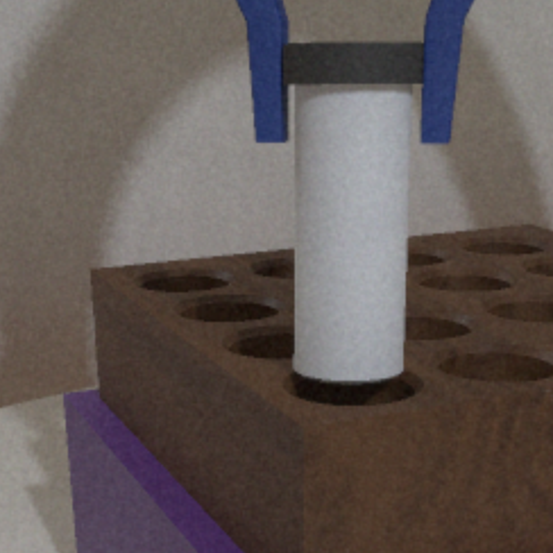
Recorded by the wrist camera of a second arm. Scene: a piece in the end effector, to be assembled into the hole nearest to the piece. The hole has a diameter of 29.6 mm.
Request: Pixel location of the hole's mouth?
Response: (352,383)
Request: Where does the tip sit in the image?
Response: (348,372)
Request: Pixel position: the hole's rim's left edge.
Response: (290,382)
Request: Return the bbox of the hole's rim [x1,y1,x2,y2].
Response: [290, 365, 414, 403]
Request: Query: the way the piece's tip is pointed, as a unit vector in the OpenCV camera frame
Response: [0.01, 0.95, 0.32]
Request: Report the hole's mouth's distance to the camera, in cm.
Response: 28.2 cm
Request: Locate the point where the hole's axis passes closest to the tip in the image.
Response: (352,379)
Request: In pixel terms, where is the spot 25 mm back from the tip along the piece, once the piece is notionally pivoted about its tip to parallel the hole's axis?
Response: (349,269)
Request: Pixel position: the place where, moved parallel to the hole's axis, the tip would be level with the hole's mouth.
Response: (348,375)
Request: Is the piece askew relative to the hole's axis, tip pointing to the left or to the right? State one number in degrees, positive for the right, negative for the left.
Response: -0.4
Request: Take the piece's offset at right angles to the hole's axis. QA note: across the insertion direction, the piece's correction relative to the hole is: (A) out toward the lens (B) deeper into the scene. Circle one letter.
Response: A
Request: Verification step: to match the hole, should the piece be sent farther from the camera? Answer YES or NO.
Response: NO
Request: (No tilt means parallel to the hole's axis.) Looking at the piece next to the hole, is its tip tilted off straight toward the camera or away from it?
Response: Its tip is tilted off toward the camera.
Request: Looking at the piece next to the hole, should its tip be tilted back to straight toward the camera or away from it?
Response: Its tip should be tilted back away from the camera.
